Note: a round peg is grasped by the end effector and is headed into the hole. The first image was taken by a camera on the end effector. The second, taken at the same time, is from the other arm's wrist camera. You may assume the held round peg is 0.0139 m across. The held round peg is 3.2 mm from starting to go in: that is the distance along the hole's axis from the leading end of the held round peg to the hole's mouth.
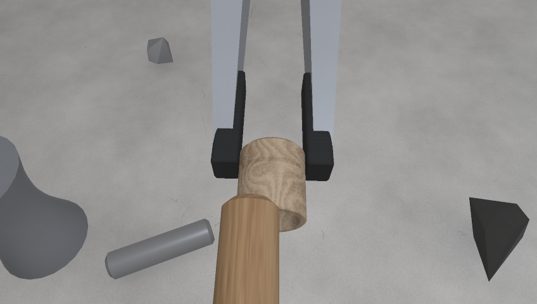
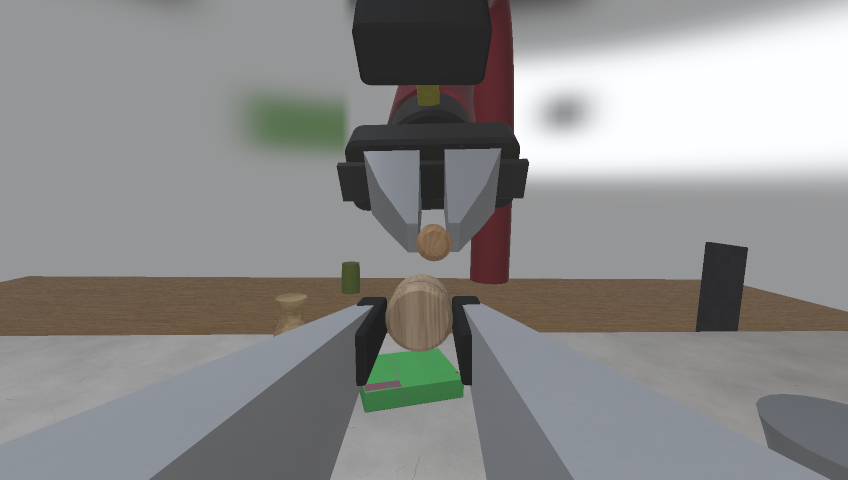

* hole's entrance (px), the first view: [270, 221]
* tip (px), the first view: [250, 202]
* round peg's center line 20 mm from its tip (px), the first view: [246, 288]
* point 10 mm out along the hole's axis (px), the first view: [270, 254]
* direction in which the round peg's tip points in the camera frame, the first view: [0.02, -0.86, 0.52]
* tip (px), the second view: [434, 243]
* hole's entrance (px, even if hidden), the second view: [421, 301]
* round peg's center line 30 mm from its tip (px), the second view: [433, 239]
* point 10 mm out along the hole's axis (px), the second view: [422, 296]
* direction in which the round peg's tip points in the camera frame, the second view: [-0.02, 0.06, -1.00]
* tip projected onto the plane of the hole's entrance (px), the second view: [434, 244]
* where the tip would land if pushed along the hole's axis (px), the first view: [251, 189]
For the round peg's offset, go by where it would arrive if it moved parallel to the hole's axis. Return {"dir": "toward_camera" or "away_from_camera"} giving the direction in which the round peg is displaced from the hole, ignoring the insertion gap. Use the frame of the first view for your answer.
{"dir": "toward_camera"}
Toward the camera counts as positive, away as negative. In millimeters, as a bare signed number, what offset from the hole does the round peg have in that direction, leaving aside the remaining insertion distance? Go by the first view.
21.5
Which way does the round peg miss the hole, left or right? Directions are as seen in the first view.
left
